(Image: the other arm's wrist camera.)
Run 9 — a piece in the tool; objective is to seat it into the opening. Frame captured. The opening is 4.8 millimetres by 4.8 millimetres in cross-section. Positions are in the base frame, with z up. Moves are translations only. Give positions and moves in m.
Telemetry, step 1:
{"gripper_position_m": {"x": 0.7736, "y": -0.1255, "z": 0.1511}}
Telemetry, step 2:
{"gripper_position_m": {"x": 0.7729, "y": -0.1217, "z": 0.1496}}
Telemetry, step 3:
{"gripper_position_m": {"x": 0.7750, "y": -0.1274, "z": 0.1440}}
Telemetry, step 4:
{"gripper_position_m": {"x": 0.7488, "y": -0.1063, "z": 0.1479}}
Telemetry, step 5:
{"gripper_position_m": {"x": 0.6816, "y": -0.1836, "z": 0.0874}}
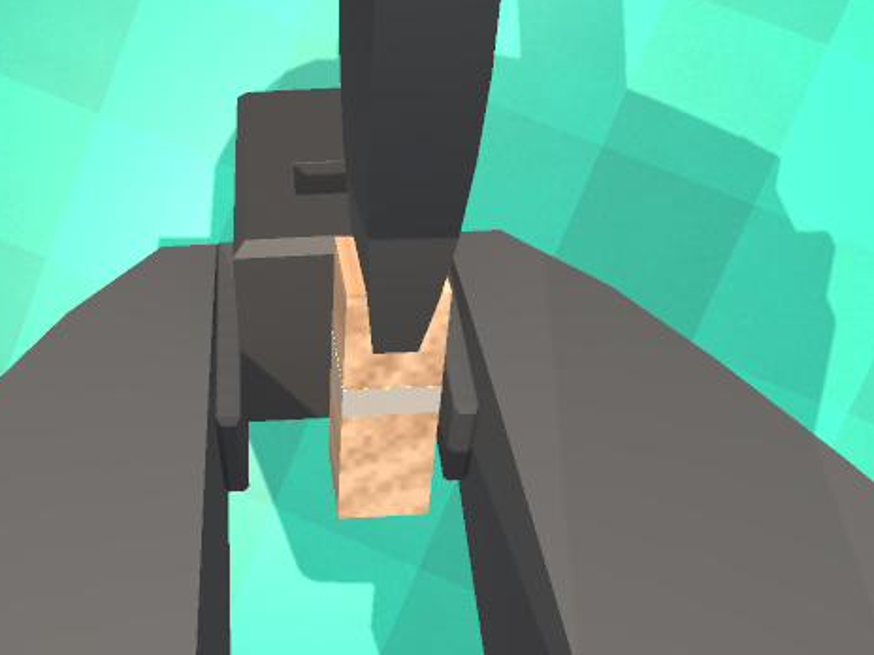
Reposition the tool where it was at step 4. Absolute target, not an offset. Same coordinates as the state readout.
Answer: {"x": 0.7488, "y": -0.1063, "z": 0.1479}
